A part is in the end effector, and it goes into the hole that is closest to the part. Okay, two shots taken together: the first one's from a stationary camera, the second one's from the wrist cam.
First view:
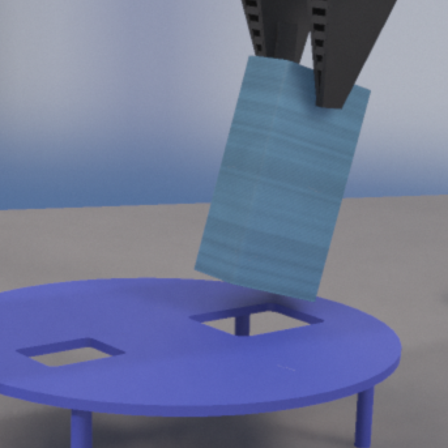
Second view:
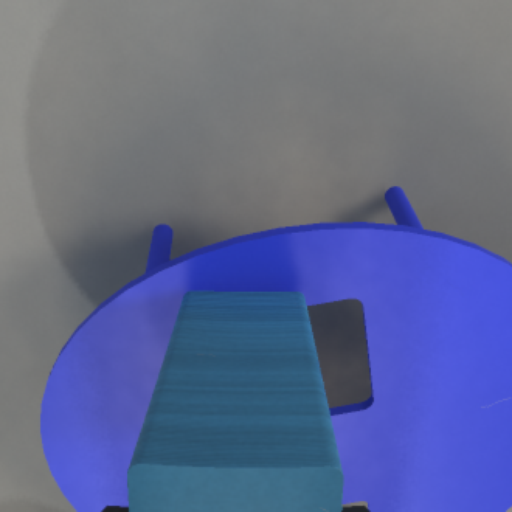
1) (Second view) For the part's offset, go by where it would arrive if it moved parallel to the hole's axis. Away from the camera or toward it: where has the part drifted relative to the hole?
Toward it
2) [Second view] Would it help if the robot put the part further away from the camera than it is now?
Yes
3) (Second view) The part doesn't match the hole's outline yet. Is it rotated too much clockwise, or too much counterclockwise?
It's rotated too much clockwise.
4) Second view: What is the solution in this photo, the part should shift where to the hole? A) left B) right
B
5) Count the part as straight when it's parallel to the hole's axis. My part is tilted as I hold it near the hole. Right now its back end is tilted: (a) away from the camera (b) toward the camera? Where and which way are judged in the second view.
b
